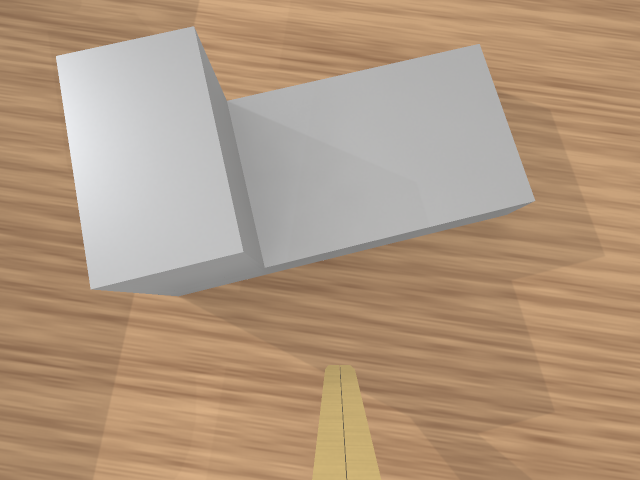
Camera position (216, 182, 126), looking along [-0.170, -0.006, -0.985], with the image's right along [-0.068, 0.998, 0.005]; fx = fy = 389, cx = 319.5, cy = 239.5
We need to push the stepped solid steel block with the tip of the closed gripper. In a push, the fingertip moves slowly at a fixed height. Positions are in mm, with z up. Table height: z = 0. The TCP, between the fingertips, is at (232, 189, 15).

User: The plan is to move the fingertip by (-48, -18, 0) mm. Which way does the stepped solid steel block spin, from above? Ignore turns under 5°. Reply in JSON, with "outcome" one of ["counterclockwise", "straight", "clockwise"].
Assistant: {"outcome": "straight"}

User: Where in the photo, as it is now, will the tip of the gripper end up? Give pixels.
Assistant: (289, 196)

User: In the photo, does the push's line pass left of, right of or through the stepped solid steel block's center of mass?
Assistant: Through it
